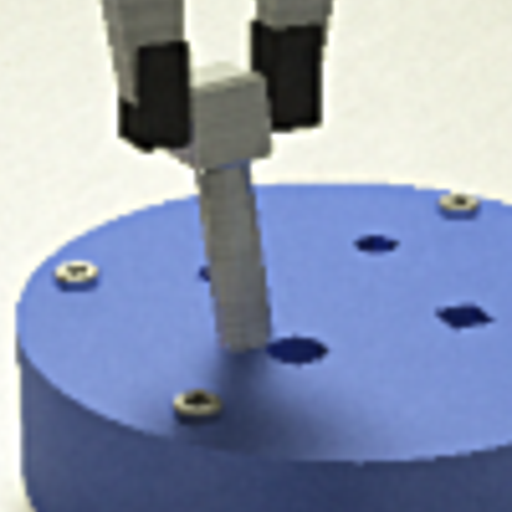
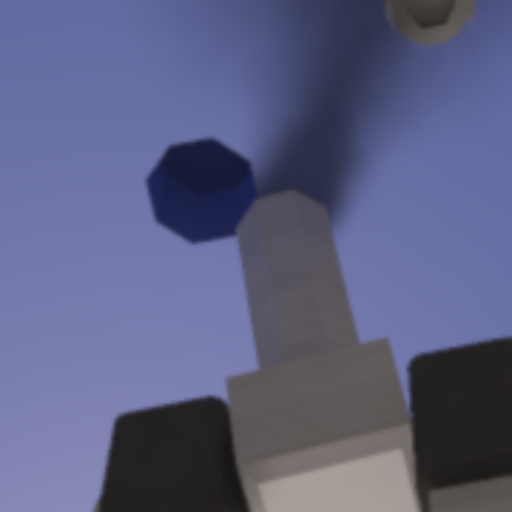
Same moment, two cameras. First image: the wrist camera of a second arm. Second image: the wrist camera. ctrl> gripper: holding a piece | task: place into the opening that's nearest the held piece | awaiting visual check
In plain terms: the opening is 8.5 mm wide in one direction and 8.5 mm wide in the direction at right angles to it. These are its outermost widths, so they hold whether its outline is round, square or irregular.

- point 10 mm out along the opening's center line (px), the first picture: [297, 285]
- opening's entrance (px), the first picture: [297, 350]
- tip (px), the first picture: [246, 339]
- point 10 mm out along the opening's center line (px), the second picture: [196, 236]
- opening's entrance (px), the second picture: [202, 191]
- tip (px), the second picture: [285, 234]
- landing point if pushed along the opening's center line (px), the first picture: [246, 344]
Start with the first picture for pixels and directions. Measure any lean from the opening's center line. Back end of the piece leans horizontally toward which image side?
Left
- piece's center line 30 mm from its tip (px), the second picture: [328, 445]
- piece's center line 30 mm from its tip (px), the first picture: [217, 135]
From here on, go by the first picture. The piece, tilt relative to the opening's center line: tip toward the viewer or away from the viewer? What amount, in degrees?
toward, 5 degrees
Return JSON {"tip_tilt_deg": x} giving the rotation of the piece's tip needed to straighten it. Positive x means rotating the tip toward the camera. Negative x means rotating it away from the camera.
{"tip_tilt_deg": -5}
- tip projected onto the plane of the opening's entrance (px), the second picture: [285, 231]
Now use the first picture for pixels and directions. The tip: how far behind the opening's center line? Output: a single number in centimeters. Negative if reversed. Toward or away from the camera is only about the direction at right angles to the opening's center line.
0.17
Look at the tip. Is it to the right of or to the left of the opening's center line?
left
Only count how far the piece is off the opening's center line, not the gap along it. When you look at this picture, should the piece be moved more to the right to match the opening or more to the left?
right
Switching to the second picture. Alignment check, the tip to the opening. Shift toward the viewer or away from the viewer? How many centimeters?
toward, 0.28 cm
